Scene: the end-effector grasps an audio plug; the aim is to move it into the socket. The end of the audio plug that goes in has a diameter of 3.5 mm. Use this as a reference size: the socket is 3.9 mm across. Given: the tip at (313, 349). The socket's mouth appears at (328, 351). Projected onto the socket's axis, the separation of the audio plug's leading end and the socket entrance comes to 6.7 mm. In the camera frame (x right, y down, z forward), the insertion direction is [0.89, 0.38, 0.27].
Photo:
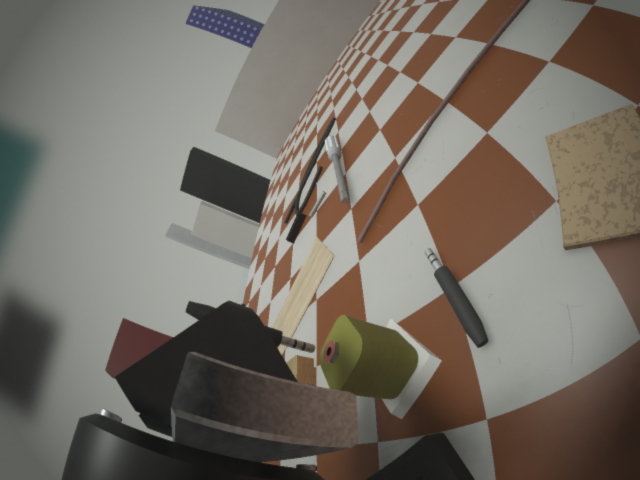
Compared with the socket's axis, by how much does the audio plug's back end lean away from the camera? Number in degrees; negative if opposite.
0
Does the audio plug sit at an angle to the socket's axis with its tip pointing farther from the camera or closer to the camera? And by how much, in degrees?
0°
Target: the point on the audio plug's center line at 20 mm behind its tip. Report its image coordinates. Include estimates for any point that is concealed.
(263, 334)
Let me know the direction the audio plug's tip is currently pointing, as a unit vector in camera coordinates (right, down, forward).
[0.89, 0.38, 0.27]
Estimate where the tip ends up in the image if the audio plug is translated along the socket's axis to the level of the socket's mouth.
(329, 353)
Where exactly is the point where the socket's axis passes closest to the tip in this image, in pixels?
(313, 347)
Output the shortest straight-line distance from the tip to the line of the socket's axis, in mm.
1.0
